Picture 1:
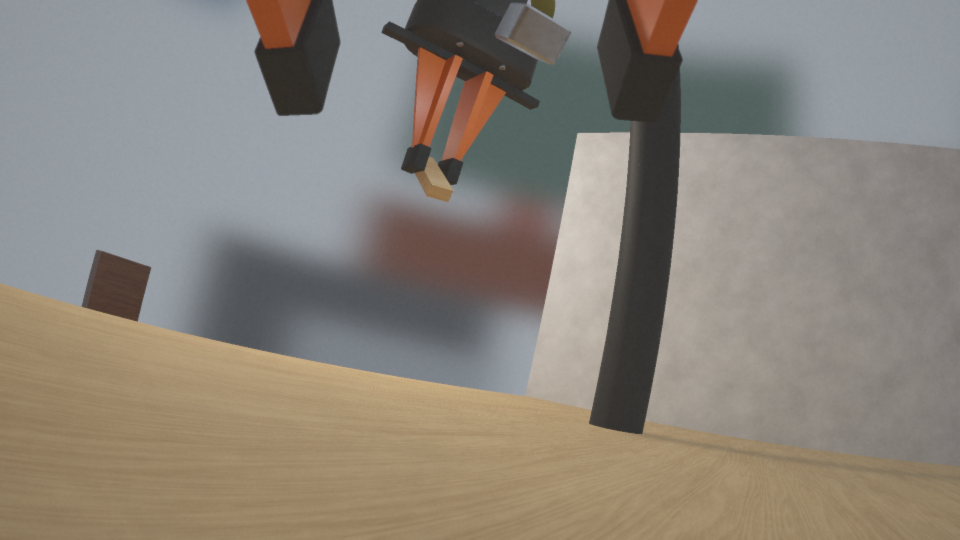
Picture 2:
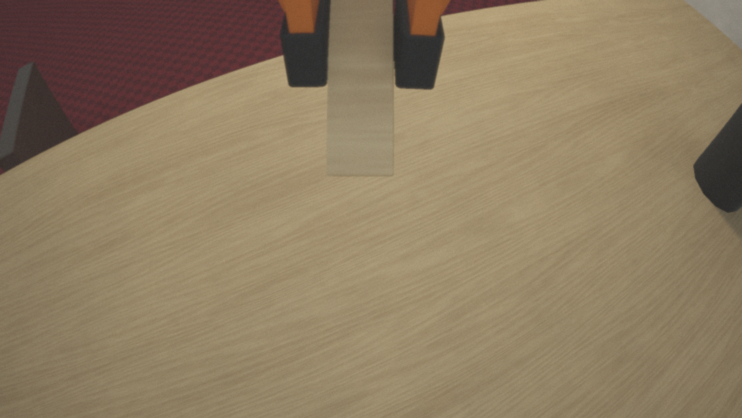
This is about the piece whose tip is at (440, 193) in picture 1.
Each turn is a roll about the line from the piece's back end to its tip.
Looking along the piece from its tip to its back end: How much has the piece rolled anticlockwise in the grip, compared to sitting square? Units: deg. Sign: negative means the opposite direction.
6

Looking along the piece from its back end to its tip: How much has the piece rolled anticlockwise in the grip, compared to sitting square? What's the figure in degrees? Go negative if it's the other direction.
-6
